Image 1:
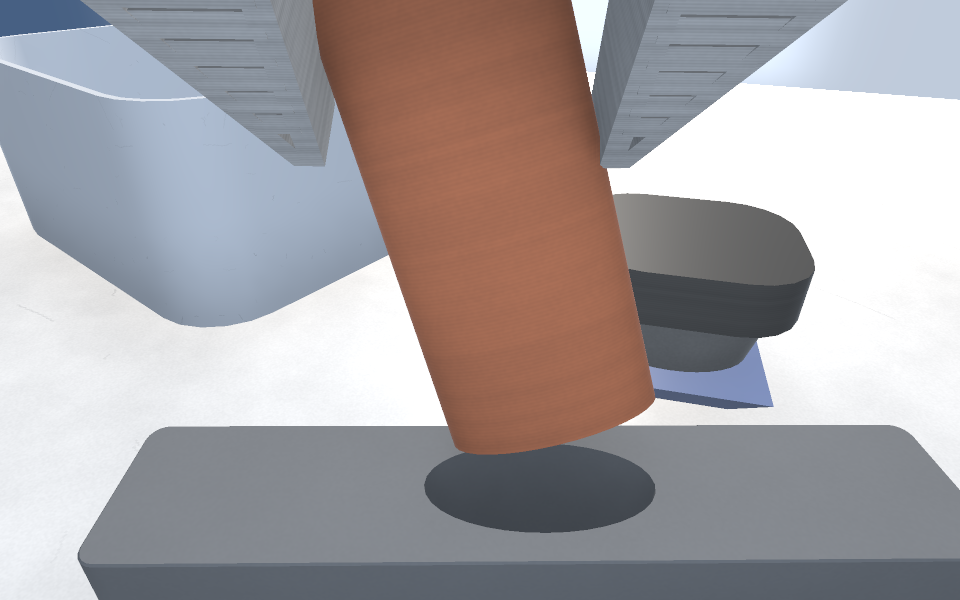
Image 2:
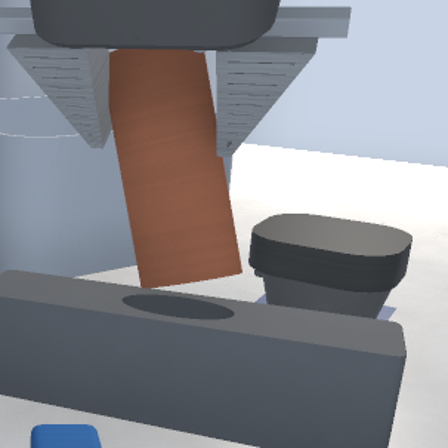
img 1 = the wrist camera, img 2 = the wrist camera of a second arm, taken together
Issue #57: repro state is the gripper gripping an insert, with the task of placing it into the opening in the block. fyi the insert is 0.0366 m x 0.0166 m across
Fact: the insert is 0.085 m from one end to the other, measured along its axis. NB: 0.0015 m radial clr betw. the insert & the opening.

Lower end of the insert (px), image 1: [552, 418]
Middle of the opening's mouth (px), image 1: [539, 484]
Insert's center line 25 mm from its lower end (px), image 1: [516, 290]
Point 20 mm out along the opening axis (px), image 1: [548, 394]
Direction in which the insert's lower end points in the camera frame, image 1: [0.28, 0.90, 0.33]
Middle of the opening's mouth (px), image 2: [176, 306]
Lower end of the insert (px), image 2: [190, 280]
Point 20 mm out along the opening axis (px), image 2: [181, 252]
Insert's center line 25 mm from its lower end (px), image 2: [178, 212]
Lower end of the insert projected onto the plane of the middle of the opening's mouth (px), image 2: [189, 299]
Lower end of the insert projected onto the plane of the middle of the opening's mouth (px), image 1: [549, 448]

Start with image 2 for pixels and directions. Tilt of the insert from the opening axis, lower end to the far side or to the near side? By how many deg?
Near side, 15°

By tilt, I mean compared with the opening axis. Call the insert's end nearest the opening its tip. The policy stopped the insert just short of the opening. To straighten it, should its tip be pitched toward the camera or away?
Its tip should be pitched away from the camera.

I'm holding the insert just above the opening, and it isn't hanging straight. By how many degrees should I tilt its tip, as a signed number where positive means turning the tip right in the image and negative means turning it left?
-14°

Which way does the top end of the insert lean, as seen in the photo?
Left

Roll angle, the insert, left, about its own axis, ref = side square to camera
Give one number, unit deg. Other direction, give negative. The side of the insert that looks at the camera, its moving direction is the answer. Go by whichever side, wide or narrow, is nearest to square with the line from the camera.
+12

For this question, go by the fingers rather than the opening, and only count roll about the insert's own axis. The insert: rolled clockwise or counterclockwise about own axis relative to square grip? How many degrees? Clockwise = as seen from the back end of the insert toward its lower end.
Clockwise, 2°

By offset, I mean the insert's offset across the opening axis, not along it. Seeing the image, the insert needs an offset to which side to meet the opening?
The left

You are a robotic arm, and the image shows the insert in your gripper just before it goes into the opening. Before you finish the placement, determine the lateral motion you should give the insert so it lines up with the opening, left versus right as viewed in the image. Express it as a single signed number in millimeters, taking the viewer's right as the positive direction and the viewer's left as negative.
-4.0 mm

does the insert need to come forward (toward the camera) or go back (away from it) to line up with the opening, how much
forward, 8.1 mm

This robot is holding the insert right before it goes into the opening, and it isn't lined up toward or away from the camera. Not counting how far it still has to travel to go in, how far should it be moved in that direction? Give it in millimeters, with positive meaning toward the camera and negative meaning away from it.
+8.1 mm

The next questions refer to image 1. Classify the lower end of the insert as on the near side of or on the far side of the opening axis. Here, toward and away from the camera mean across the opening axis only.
Far side
